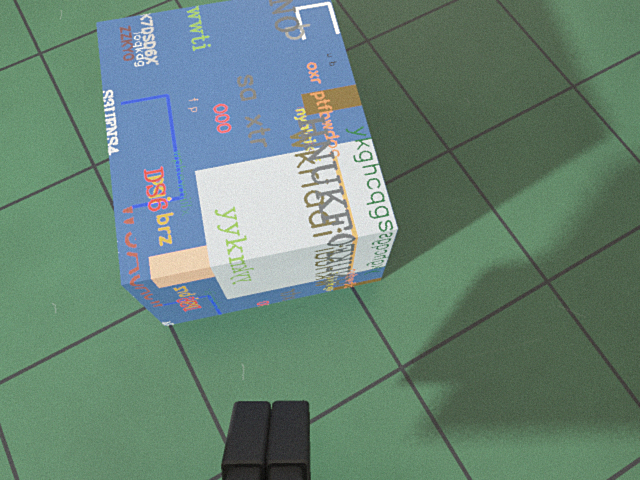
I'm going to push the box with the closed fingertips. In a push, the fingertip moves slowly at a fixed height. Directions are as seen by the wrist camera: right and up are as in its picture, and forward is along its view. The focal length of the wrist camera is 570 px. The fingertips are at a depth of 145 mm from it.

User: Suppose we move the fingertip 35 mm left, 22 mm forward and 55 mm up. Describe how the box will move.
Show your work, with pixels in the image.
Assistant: The push goes from [273, 441] to [160, 226].
In the image, it goes mostly up.
The center of mass is at [244, 157]. Projected to the push's height, it's at [241, 142].
The push's line passes left of the center of mass.
Pushing up, left of the center of mass, turns it clockwise.
Answer: It slides, and turns clockwise by about 20° (seen from above).
